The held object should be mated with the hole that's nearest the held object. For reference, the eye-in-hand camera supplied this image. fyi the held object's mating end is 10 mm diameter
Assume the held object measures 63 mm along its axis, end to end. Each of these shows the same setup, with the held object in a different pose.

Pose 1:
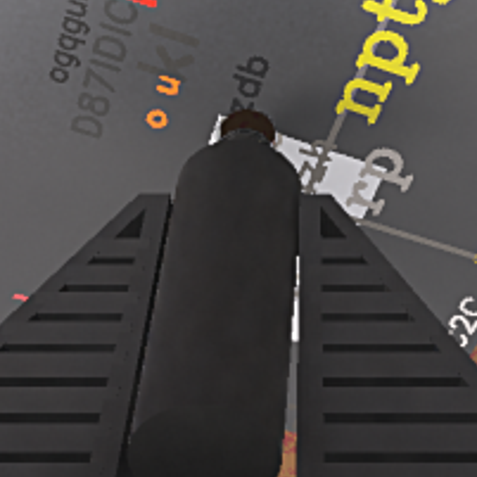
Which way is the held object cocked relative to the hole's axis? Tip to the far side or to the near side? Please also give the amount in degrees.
0°
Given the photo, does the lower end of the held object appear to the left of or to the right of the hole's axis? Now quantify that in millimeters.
Right, 0.1 mm
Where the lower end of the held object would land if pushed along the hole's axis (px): x=247, y=136
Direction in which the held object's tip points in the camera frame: [0.00, -0.45, 0.89]

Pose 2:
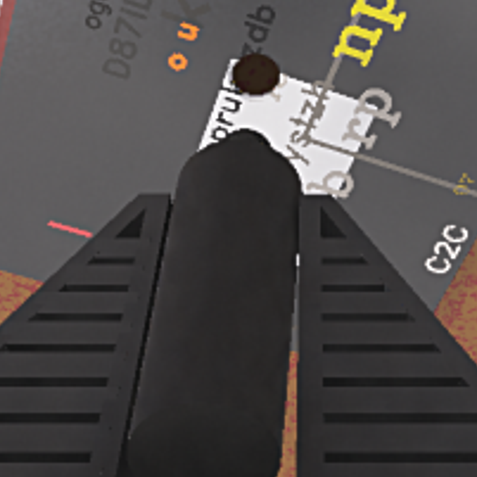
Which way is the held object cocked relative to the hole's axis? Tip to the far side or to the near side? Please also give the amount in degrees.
0°
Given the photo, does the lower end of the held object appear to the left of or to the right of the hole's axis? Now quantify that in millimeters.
0.0 mm
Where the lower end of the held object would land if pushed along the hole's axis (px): x=255, y=77
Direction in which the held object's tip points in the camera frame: [0.00, -0.44, 0.90]

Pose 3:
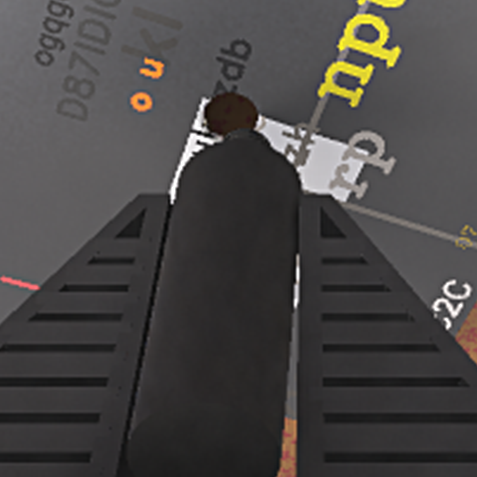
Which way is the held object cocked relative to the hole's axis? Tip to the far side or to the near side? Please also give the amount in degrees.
0°
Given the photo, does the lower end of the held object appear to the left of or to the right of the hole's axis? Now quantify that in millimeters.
Right, 3.7 mm
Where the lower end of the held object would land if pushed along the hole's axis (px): x=248, y=129
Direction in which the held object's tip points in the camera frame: [0.00, -0.44, 0.90]

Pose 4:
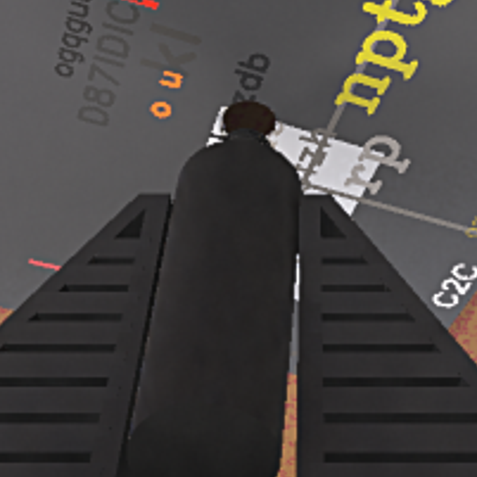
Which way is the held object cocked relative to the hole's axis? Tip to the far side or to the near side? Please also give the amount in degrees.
Far side, 9°
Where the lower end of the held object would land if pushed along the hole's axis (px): x=249, y=118
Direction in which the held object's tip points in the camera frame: [0.00, -0.44, 0.90]
